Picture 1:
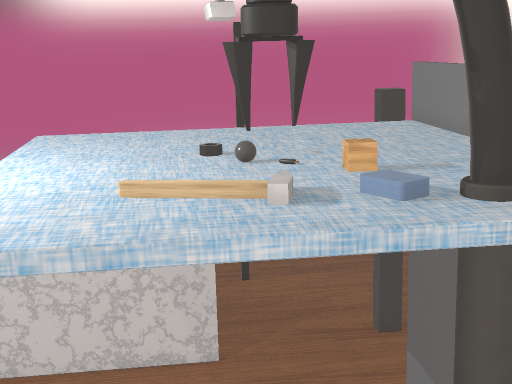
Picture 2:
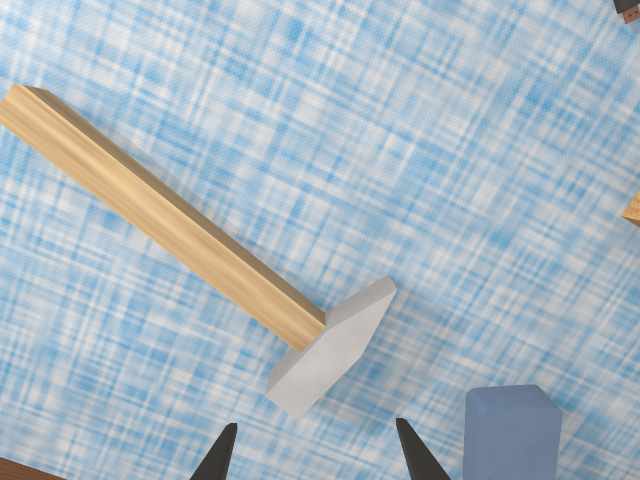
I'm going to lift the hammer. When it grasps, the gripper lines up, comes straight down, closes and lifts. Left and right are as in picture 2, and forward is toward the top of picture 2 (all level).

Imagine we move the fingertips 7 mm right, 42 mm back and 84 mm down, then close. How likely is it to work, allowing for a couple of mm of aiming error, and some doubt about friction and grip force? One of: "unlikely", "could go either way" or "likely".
unlikely

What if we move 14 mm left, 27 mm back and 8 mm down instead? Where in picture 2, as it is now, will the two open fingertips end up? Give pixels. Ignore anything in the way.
[213, 462] and [360, 458]

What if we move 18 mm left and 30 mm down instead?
[212, 385] and [348, 382]

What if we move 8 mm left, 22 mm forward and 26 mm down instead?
[228, 351] and [370, 348]

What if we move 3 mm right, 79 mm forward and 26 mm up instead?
[219, 277] and [432, 272]

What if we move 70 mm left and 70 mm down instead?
[144, 347] and [259, 344]

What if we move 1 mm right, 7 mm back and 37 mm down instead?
[252, 388] and [382, 384]

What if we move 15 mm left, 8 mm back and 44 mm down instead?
[225, 383] and [352, 379]
